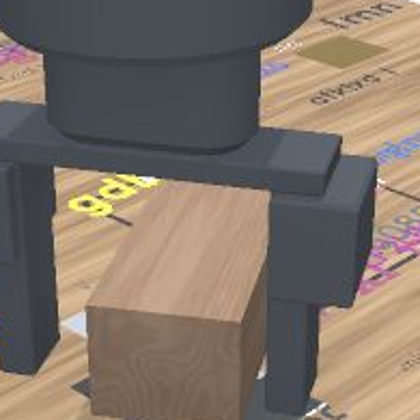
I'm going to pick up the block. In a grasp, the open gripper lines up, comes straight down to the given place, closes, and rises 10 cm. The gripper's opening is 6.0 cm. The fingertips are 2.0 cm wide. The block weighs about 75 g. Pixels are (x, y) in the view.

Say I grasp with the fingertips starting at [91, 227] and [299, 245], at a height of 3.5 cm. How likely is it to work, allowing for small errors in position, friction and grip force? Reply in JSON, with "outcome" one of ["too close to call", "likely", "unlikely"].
{"outcome": "too close to call"}
